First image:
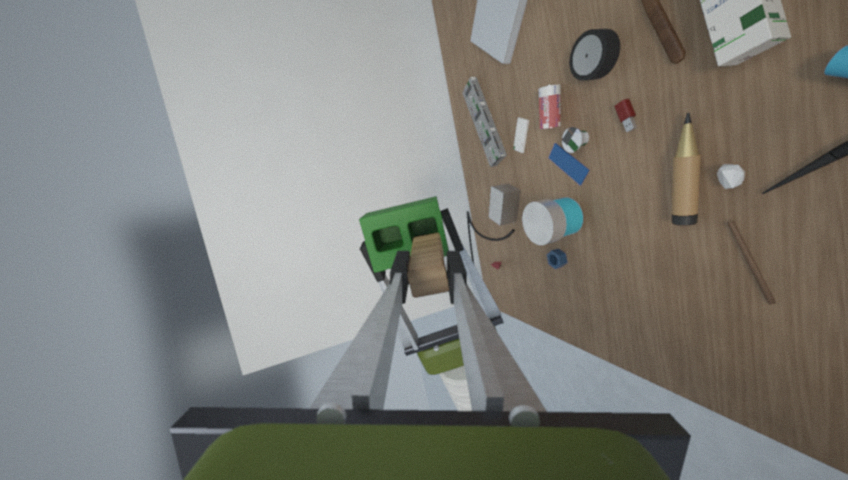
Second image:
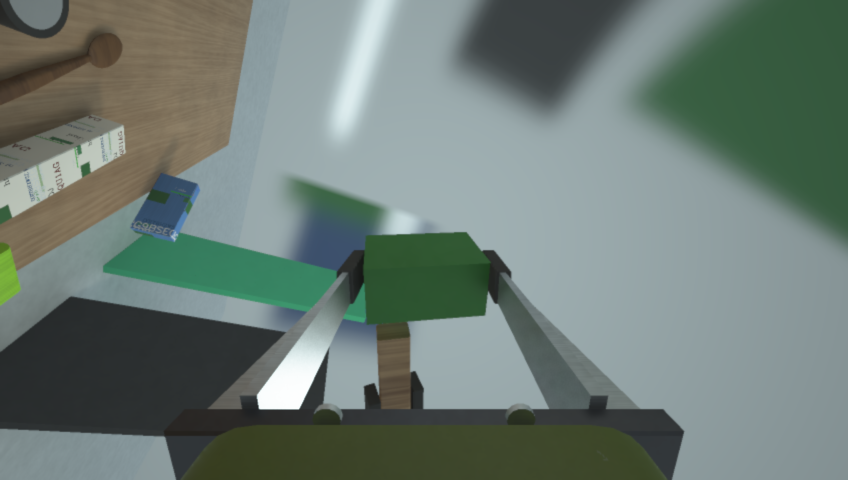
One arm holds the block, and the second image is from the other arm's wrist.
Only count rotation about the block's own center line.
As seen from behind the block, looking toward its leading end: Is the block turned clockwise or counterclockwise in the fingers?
Counterclockwise
